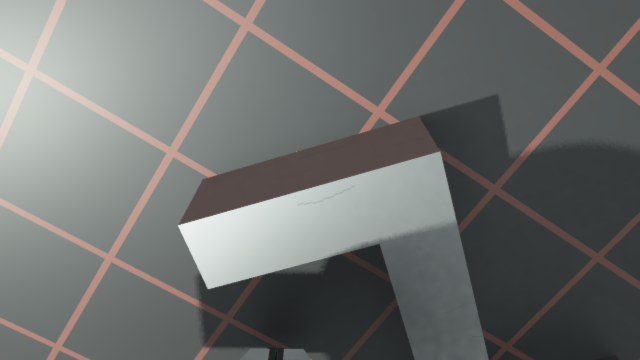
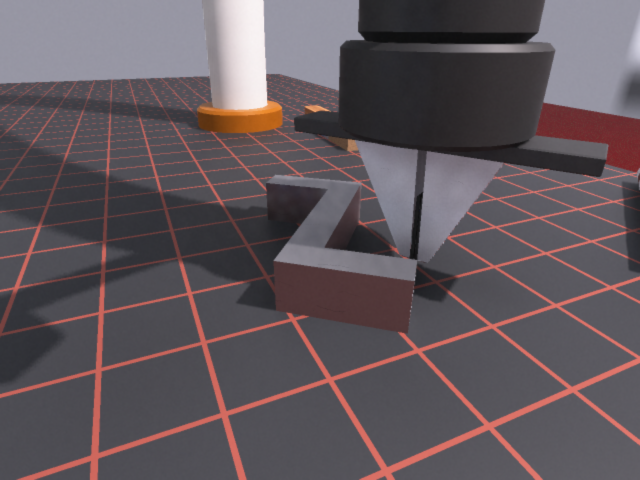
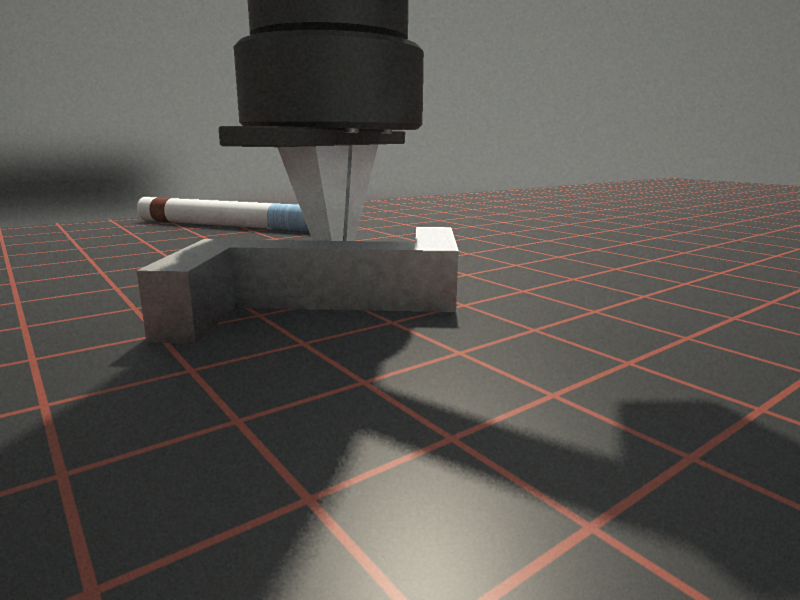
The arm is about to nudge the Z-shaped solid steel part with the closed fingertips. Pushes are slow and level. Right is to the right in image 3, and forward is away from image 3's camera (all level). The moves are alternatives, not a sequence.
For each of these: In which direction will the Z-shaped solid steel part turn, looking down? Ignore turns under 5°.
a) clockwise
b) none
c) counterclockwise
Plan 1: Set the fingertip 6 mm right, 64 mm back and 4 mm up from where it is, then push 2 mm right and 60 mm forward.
c
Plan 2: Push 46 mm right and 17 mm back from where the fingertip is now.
a
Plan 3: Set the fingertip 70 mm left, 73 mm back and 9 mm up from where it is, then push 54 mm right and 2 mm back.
c
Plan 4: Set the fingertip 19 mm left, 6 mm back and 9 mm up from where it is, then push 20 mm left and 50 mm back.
c
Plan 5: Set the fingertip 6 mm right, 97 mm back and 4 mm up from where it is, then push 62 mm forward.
c
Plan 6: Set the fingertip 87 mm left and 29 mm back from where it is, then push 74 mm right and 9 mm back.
b
